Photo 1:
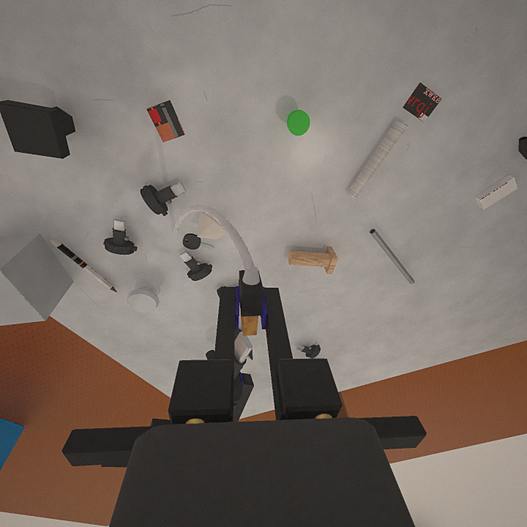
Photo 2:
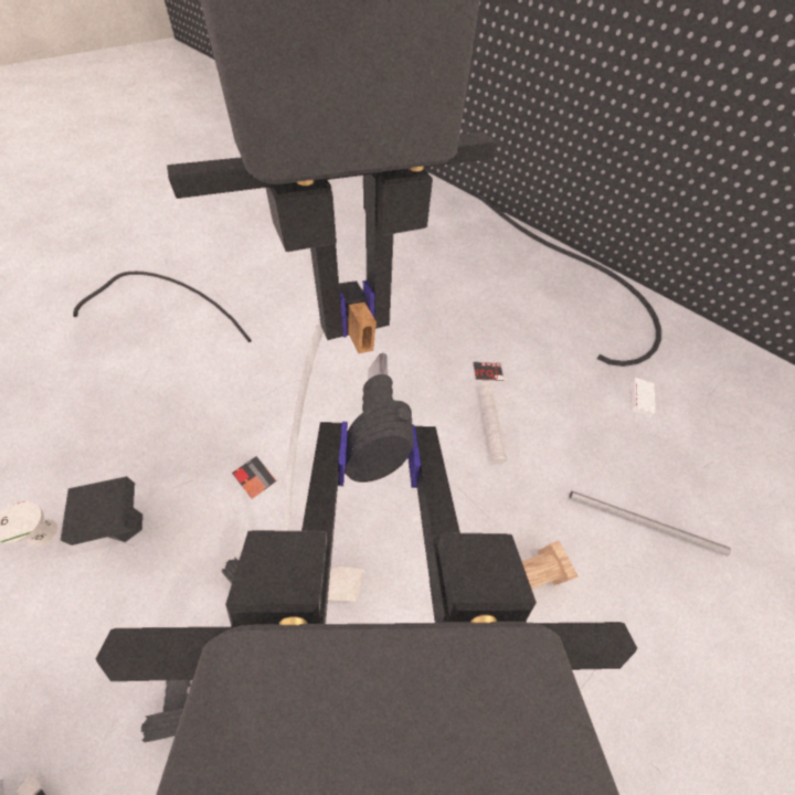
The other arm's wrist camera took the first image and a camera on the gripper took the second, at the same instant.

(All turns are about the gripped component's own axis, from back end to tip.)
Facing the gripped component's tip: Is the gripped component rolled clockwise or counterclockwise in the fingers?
counterclockwise
